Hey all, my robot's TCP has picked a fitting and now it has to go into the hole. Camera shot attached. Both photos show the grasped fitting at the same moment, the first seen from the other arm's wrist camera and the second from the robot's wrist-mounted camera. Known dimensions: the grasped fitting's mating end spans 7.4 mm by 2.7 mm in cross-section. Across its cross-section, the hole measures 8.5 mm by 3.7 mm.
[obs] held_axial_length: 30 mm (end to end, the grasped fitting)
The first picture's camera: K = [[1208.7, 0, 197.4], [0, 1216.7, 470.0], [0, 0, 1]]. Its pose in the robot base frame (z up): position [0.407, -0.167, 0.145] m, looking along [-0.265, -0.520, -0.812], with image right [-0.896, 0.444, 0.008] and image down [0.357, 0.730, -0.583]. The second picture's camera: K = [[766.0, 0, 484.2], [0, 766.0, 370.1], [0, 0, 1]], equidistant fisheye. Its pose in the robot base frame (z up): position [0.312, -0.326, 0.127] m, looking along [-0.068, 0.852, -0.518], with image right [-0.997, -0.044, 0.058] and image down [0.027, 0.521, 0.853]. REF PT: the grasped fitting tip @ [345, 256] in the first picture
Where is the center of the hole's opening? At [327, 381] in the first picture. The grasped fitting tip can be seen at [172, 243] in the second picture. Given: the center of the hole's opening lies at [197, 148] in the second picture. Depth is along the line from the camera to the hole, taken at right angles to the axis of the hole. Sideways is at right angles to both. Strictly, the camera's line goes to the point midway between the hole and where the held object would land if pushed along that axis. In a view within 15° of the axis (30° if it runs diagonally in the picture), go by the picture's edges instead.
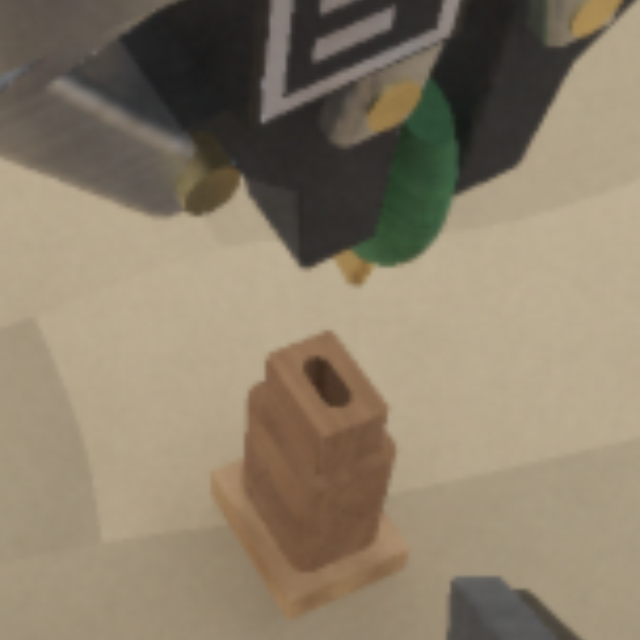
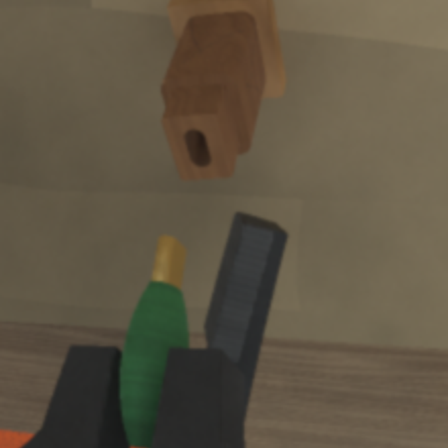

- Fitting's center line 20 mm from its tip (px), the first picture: [391, 164]
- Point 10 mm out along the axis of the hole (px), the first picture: [335, 325]
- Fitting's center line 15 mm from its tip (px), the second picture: [158, 343]
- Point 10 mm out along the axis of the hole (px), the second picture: [186, 191]
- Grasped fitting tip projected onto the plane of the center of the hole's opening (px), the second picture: [197, 148]
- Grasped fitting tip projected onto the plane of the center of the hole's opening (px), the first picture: [326, 381]
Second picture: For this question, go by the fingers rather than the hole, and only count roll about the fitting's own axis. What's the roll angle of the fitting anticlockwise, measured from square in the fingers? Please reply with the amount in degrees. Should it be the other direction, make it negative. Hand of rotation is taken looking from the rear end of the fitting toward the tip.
-3
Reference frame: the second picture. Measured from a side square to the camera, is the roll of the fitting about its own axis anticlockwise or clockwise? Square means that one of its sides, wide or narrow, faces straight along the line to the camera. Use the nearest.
Anticlockwise
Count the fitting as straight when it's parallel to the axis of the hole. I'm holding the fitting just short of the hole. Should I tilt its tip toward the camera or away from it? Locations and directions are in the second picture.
Away from the camera.
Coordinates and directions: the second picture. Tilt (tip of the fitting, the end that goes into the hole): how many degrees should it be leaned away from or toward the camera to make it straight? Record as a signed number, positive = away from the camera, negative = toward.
21°
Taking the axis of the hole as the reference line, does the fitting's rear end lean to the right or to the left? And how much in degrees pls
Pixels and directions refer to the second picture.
4° right
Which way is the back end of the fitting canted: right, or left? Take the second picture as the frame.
It's canted right.
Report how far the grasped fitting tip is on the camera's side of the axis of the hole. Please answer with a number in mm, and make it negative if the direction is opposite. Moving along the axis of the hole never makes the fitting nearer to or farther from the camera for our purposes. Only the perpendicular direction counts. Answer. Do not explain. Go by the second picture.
0.0
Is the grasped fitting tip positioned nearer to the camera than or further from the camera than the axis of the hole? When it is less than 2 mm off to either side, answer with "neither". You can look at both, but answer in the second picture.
neither
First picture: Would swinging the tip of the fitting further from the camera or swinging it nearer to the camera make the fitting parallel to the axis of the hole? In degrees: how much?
20° nearer
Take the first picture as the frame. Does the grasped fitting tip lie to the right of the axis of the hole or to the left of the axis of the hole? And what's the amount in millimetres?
0.0 mm
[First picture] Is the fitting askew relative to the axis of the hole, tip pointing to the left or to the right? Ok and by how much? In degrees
8° left
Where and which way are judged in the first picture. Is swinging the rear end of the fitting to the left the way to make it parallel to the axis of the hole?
Yes
